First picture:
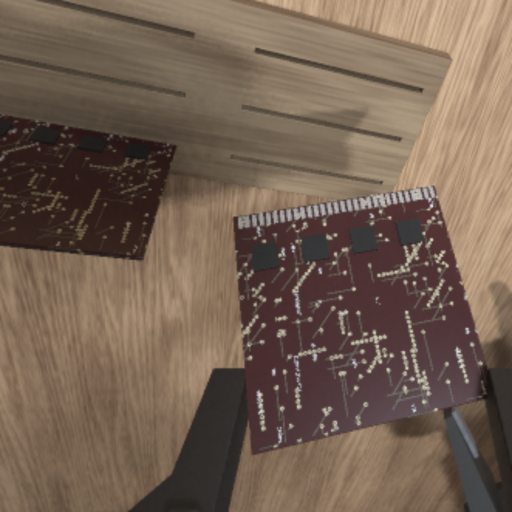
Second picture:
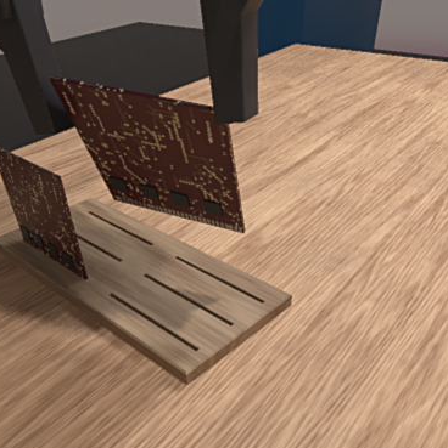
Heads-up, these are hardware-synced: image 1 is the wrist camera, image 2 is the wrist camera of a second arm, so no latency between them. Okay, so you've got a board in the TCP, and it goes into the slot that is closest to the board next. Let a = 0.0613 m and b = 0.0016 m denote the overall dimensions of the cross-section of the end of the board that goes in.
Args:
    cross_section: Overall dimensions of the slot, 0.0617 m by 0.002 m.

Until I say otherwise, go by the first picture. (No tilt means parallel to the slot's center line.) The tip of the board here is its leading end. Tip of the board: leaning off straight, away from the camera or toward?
Toward
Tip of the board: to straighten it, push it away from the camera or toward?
Away
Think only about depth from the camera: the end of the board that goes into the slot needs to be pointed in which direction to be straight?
Away from the camera
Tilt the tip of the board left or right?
Right
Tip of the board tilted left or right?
Left
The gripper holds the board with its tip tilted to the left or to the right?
The tip is tilted to the left.
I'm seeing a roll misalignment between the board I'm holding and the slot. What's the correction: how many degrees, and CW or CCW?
18.7° CW
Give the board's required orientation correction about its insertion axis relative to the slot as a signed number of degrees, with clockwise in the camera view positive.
18.7°
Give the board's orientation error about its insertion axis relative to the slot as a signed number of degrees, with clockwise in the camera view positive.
-18.7°
